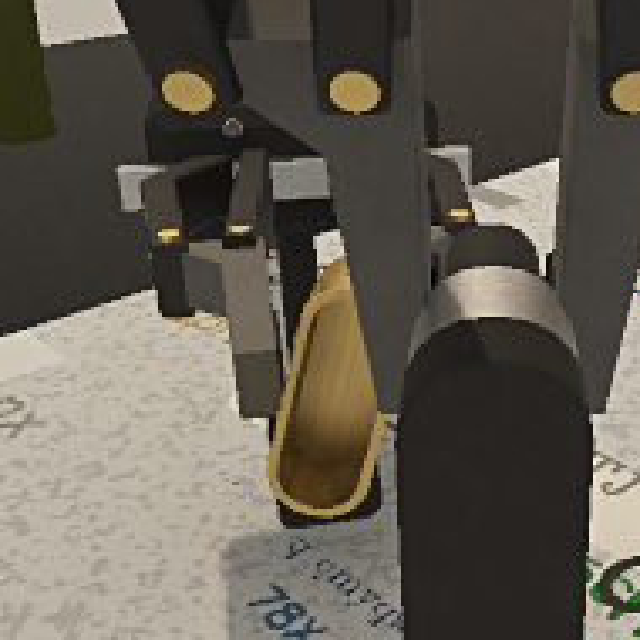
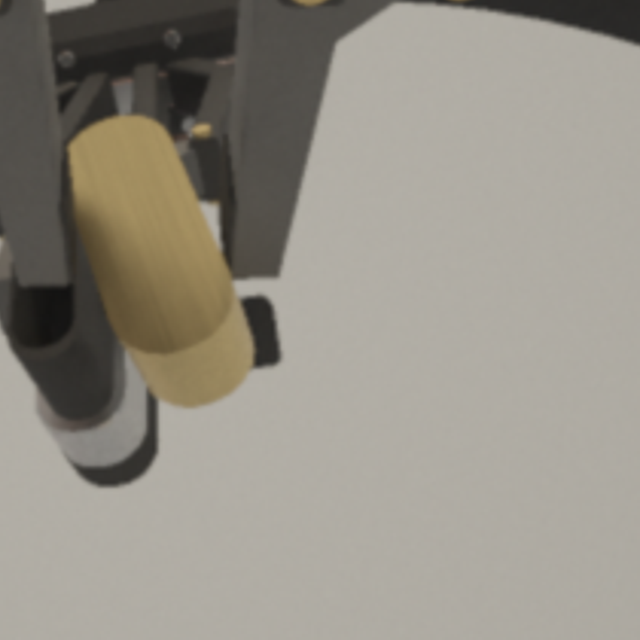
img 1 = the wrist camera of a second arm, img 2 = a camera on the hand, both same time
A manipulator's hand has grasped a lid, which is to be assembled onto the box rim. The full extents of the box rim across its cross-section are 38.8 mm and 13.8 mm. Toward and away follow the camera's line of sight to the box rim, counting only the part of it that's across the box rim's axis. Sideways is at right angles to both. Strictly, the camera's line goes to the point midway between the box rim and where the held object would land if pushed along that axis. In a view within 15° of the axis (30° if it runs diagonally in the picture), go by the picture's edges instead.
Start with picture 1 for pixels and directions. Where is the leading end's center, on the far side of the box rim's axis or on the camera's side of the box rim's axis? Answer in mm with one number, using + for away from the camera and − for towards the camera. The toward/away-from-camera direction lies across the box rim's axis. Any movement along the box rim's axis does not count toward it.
+21.3

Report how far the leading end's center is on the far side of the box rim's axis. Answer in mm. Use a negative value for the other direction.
+21.3

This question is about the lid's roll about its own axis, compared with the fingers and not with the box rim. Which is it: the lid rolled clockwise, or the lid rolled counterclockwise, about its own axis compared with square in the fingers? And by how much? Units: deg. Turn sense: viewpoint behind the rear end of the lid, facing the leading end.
16° counterclockwise

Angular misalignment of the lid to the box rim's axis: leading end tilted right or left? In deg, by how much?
1° left

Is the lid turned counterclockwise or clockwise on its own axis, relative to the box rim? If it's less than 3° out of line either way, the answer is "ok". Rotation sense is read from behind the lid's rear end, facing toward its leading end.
Counterclockwise

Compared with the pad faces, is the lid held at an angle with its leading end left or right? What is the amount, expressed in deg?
13° left

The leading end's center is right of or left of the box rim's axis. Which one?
Left

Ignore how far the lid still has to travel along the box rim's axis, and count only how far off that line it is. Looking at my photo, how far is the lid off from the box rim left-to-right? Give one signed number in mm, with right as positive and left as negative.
-23.2 mm
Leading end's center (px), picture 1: (334, 407)
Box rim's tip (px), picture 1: (491, 347)
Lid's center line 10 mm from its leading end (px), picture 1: (342, 384)
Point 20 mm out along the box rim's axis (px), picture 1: (490, 295)
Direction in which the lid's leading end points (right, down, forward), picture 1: [0.00, 0.38, -0.93]
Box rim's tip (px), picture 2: (44, 269)
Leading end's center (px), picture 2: (169, 288)
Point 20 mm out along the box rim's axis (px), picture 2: (9, 205)
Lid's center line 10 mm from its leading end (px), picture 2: (156, 257)
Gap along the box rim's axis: 13.2 mm
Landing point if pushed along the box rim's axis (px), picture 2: (185, 329)
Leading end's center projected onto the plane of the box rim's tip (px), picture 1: (324, 447)

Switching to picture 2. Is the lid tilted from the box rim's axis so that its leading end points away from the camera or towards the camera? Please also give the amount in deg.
4° away

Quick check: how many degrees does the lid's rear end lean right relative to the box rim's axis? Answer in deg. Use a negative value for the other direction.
-2
